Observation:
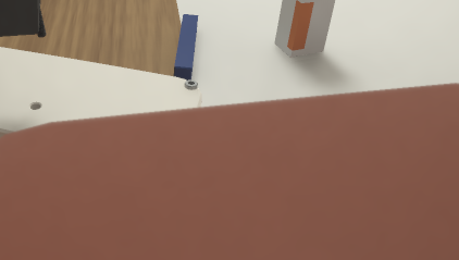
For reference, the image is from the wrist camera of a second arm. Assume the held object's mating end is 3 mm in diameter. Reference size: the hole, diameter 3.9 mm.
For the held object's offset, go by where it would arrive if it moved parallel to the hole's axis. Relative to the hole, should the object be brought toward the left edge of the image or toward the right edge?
It should be brought toward the left edge.
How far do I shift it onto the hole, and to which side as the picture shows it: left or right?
4.3 mm to the left
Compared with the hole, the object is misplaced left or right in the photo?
Right
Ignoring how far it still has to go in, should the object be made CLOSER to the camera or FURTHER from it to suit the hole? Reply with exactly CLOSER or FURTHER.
CLOSER
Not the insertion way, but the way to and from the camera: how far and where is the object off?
1.7 mm too far from the camera
